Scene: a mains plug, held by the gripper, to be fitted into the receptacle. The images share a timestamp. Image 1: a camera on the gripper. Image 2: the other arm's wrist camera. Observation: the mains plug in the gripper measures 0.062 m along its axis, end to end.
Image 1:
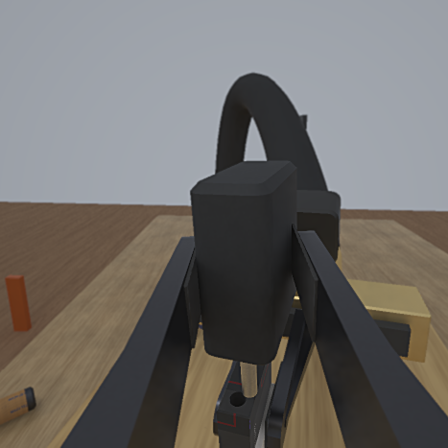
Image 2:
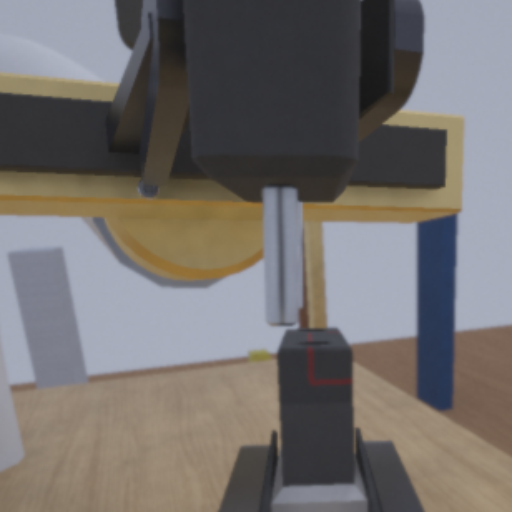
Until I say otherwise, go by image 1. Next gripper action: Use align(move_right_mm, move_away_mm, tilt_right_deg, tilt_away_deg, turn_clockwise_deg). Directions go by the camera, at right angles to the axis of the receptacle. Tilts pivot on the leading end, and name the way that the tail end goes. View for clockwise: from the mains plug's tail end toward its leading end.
align(-3.8, 1.1, 1, -3, -1)
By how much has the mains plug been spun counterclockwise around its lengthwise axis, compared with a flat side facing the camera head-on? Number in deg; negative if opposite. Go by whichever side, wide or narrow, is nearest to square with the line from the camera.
-17
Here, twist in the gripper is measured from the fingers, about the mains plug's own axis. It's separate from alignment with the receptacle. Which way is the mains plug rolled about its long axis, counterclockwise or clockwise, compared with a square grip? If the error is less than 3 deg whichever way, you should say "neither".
clockwise
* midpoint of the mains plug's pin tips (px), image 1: (258, 367)
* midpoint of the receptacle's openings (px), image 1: (246, 372)
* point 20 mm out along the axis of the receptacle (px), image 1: (245, 320)
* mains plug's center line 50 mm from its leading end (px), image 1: (253, 213)
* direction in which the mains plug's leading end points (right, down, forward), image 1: [0.04, 0.96, 0.27]
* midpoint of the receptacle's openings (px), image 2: (313, 336)
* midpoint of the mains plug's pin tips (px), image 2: (286, 316)
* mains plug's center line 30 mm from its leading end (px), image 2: (282, 93)
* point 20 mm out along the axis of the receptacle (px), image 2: (309, 196)
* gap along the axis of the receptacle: 3.0 mm
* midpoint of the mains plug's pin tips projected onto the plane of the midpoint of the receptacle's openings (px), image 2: (287, 336)
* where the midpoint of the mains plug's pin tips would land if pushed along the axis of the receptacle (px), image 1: (259, 375)
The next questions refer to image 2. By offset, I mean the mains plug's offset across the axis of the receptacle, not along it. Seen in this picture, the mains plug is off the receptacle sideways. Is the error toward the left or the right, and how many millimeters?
Toward the left, 3.9 mm
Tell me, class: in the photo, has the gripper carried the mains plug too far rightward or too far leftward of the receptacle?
It has carried it too far leftward.
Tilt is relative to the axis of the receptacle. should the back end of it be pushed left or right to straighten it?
left
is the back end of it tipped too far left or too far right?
right
